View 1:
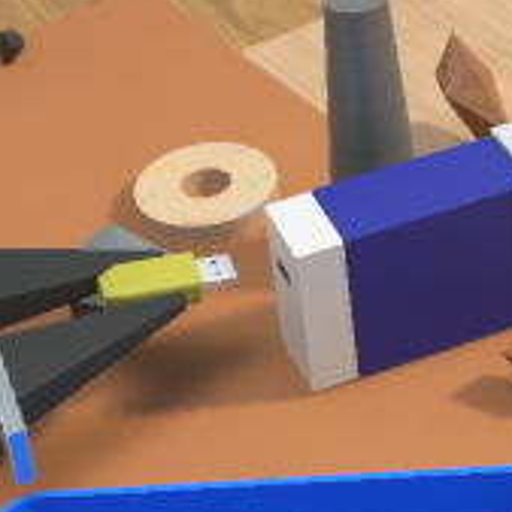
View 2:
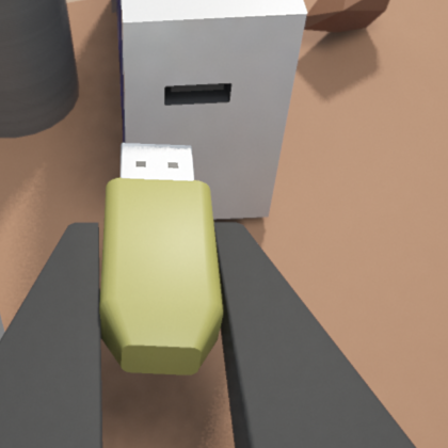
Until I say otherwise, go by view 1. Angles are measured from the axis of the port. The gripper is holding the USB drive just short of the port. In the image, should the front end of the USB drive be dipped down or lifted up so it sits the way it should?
up
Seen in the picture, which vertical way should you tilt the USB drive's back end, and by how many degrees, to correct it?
Down, 6.8°
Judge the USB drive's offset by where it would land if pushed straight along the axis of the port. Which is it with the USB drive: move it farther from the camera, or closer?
Move it closer to the camera, 7 mm.
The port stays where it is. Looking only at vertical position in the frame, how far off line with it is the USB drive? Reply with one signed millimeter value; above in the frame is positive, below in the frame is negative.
+5 mm
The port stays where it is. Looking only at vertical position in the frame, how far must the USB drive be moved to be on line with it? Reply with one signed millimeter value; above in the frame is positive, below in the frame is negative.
-5 mm
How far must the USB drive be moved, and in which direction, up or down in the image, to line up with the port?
5 mm down
